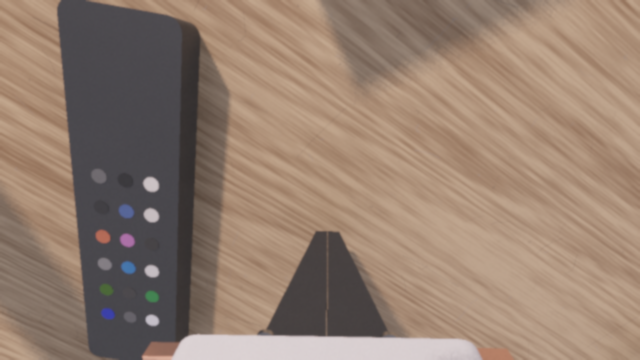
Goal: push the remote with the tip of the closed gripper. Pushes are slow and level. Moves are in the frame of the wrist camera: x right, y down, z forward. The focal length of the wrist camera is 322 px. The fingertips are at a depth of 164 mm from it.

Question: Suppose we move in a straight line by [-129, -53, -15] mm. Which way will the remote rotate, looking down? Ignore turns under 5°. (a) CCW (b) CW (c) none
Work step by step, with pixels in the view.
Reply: The push goes from [327, 242] to [48, 133].
In the view, it goes mostly left.
The center of mass is at [138, 210]. Projected to the push's height, it's at [134, 213].
The push's line passes above the center of mass.
Pushing left, above the center of mass, turns it counterclockwise.
Answer: a
